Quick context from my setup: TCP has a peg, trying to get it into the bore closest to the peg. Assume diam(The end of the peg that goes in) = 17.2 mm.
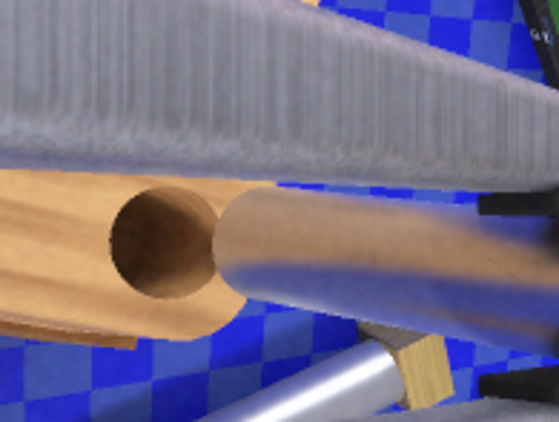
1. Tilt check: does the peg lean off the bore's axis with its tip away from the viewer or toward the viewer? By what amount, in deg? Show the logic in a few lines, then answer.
Tip at (261, 242)
50 mm back along its center line: (488, 275)
If it were straight, that would be at (489, 241)
The difference has a component of 0.1 px toward the viewer
At about 6.12 px/mm, that's 0.1 / 6.12 = 0.0 mm
Its rear end leans asin(0.0 / 50) = 0° that way
=> 0°
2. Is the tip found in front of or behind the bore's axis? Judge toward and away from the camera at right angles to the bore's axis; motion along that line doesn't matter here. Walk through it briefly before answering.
Tip at (261, 242), bore at (169, 242)
Gap along the axis ≈ 17.7 mm
Pushed straight in, it lands at (196, 242)
Its miss has a component of 27.3 px away from the viewer
Scale that way ≈ 6.37 px/mm
Offset = 27.3 / 6.37 = 4.3 mm
=> Behind
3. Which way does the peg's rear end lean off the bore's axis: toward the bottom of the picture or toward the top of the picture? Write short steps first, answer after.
Tip at (261, 242)
50 mm back along its center line: (488, 275)
If it were straight, that would be at (489, 241)
The difference has a component of 34.2 px toward the bottom of the picture
At about 7.88 px/mm, that's 34.2 / 7.88 = 4.3 mm
Its rear end leans asin(4.3 / 50) = 5° that way, so its tip points toward the top of the picture
=> Down
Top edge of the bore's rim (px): (169, 186)
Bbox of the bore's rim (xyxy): [109, 186, 224, 299]
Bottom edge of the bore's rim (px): (169, 299)
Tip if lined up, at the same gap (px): (233, 242)
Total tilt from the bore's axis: 5°
